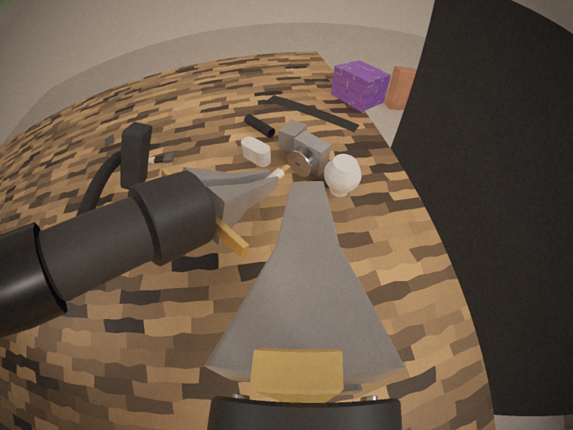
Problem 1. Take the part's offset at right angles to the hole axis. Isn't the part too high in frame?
Yes
